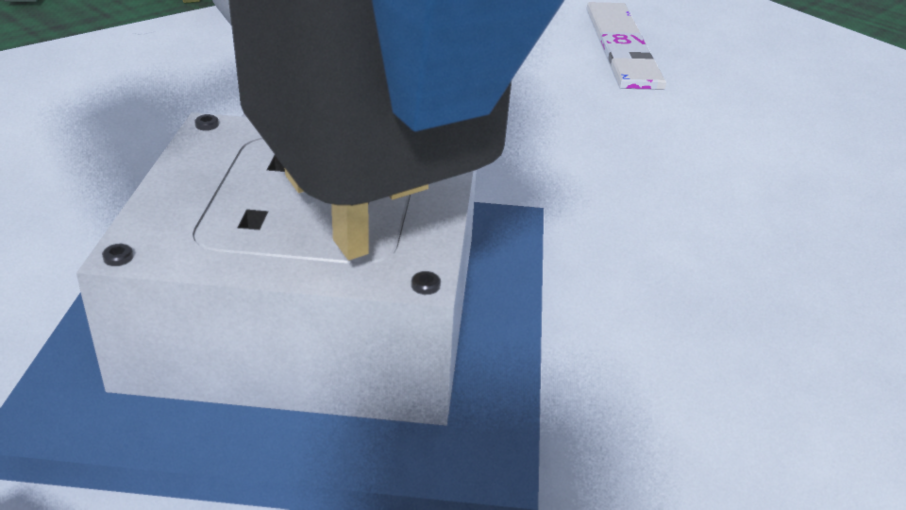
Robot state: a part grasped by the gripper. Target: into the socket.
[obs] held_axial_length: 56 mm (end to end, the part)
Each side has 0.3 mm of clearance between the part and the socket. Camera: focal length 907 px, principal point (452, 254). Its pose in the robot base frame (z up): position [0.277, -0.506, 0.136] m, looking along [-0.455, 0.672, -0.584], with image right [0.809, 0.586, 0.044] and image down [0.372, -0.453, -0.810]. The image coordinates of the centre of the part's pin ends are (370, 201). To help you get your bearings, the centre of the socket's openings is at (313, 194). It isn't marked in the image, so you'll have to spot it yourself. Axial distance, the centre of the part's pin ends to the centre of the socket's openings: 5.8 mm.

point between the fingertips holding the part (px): (366, 53)
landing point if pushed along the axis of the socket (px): (370, 226)
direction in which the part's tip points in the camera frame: [-0.05, 0.76, 0.65]
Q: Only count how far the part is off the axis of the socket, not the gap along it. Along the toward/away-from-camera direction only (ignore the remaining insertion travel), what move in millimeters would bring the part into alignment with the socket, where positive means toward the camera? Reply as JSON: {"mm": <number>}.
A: {"mm": -12}
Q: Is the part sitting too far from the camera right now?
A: No
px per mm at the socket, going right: 4.9
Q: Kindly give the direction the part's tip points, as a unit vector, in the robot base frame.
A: [-0.06, 0.06, -1.00]
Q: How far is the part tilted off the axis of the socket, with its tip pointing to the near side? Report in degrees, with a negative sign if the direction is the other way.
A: -5
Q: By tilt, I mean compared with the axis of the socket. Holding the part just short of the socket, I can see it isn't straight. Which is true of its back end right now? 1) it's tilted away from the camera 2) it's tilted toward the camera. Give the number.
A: 2
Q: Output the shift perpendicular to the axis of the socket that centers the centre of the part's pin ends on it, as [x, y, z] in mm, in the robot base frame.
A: [-16.6, 1.5, 0.0]
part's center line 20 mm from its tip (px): (370, 111)
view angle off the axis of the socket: 58 degrees
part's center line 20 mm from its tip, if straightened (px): (369, 106)
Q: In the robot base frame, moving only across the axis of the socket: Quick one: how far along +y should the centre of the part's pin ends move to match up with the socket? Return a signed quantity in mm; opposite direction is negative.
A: 1
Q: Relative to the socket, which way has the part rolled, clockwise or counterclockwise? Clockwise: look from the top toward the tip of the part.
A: counterclockwise
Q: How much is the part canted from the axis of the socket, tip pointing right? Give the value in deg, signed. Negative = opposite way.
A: 0
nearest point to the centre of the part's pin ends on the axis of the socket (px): (311, 169)
